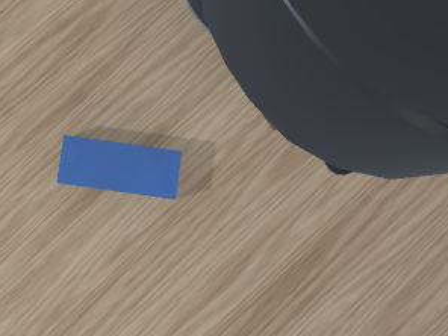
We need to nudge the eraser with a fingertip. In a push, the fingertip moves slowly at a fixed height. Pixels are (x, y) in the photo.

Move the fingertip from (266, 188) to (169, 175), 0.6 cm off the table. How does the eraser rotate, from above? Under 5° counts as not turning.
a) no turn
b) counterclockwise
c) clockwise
a
